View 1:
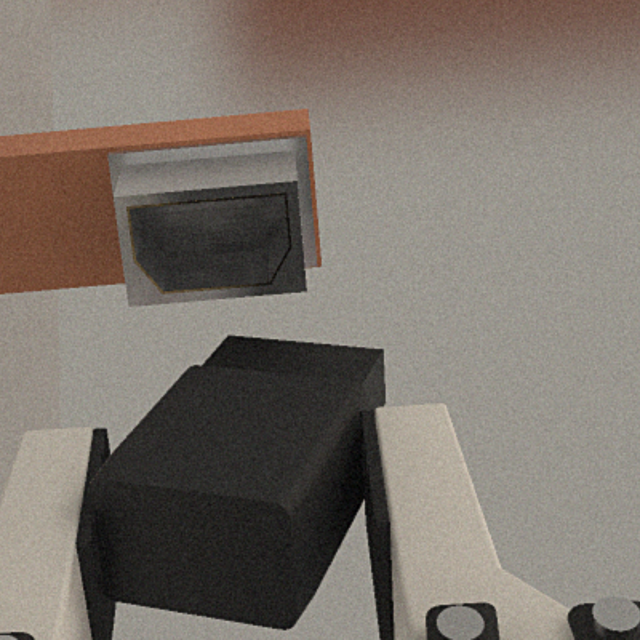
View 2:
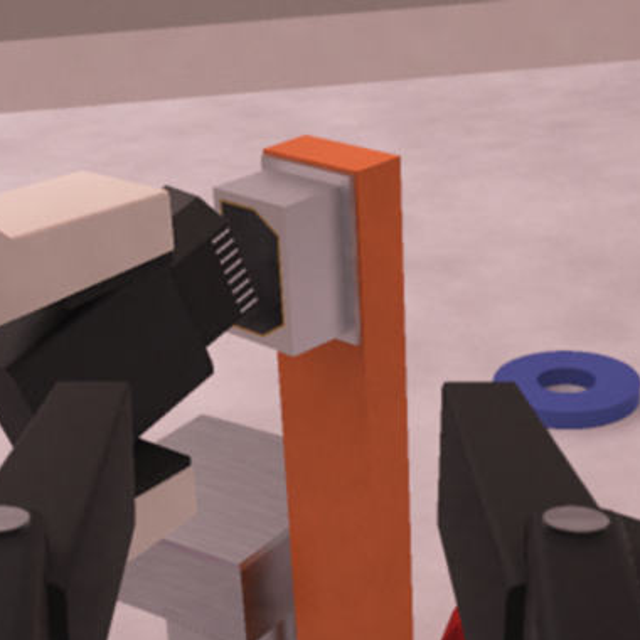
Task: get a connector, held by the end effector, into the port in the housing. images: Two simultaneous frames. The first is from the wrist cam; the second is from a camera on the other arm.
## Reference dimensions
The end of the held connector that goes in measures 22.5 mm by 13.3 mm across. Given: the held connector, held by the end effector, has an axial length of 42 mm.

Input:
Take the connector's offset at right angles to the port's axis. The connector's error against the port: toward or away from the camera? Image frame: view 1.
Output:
Away
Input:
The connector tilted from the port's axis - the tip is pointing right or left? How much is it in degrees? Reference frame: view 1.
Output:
20.1 degrees right
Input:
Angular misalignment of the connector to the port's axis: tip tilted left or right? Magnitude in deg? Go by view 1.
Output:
20.1 degrees right
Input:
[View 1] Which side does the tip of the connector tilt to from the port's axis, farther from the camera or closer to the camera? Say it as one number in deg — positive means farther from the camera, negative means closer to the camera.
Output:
1.3
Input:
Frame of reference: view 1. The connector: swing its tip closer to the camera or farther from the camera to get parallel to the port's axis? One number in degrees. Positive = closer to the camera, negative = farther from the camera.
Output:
1.3
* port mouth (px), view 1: x=211, y=245
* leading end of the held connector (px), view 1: x=307, y=385
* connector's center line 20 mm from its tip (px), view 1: x=258, y=455
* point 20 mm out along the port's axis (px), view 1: x=207, y=303
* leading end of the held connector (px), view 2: x=217, y=252
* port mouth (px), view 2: x=253, y=272
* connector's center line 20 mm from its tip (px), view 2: x=124, y=327
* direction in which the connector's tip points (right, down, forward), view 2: [0.69, -0.62, 0.37]
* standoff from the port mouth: 19.3 mm
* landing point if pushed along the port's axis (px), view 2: x=305, y=219
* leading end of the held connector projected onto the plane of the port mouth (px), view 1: x=302, y=322
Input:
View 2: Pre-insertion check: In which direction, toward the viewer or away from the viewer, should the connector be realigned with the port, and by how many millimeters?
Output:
Away from the viewer, 18.1 mm
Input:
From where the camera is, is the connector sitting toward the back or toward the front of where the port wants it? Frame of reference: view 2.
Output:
front
